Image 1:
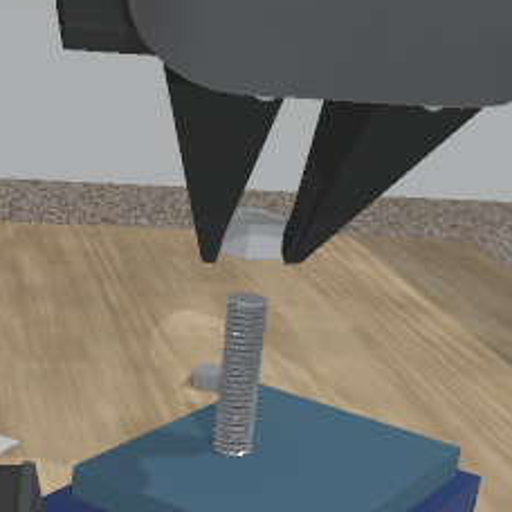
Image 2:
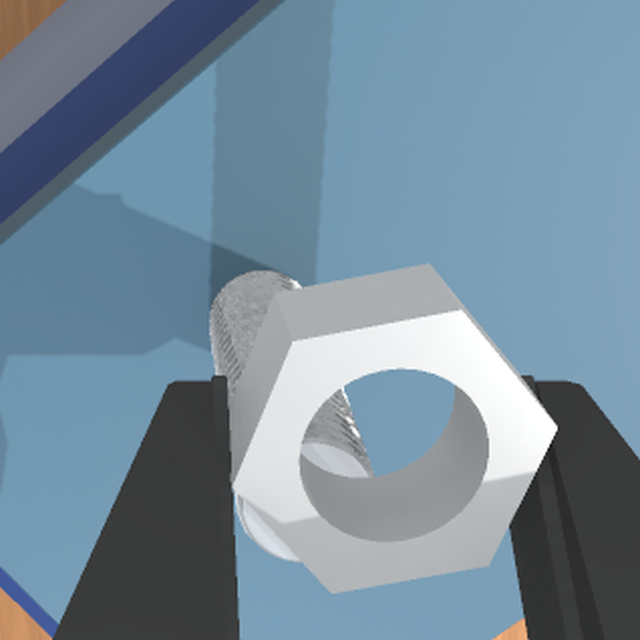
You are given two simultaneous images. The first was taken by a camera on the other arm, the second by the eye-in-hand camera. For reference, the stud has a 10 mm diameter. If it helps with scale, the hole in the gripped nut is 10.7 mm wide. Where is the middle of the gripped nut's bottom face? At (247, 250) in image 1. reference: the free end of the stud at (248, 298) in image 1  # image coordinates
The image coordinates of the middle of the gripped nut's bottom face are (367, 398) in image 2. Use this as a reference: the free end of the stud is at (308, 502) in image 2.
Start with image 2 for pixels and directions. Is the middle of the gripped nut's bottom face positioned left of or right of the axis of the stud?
right
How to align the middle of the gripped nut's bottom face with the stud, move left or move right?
left
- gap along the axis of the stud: 8 mm
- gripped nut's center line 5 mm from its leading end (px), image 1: (249, 230)
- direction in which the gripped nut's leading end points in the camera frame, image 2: [-0.03, -0.40, 0.92]
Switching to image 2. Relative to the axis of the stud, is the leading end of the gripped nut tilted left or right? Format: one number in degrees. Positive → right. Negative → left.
-1
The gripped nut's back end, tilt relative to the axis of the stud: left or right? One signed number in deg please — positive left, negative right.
-1
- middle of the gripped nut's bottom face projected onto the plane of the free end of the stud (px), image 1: (243, 284)
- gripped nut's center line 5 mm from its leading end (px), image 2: (382, 432)
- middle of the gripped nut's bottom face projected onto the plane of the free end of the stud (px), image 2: (348, 351)
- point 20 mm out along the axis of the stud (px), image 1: (256, 213)
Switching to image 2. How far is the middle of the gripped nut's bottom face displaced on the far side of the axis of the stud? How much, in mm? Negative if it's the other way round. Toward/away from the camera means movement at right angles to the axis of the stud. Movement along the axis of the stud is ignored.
-10
